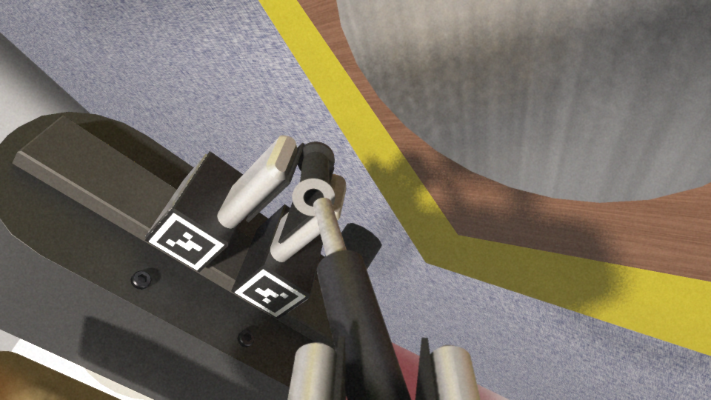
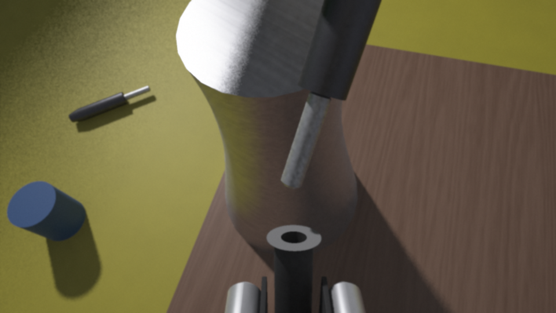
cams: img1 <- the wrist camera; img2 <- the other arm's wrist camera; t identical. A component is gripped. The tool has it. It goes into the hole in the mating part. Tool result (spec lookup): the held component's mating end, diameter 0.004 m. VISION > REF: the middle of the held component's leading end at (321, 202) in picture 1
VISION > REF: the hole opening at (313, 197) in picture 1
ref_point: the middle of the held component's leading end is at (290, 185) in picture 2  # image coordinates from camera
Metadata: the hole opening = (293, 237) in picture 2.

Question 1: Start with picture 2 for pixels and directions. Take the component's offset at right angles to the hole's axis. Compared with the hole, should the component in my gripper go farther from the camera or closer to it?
It should go closer to the camera.

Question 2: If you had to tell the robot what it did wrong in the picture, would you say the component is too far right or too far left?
I'd say it's too far left.

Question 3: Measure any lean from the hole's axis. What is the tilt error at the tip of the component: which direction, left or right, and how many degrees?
Left, 17°

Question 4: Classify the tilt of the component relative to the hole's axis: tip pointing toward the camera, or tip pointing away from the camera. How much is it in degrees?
2° away

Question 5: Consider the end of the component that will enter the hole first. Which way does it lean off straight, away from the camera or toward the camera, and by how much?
Away from the camera, 2°

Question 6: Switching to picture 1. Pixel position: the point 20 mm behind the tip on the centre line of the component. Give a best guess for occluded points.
(342, 275)

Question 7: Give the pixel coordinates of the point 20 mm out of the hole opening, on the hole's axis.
(310, 246)

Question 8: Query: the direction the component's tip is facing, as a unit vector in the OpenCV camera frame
[-0.25, -0.65, 0.72]

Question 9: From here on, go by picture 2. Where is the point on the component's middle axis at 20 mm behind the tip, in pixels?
(325, 81)

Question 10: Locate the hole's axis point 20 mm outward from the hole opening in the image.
(294, 128)

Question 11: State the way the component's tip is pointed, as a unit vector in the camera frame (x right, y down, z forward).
[-0.29, 0.92, 0.27]

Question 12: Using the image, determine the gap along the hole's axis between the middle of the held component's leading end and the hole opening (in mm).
8.6

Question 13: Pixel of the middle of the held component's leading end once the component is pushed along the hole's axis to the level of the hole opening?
(289, 227)

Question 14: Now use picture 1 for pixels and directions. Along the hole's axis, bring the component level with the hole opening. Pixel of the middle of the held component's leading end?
(322, 184)
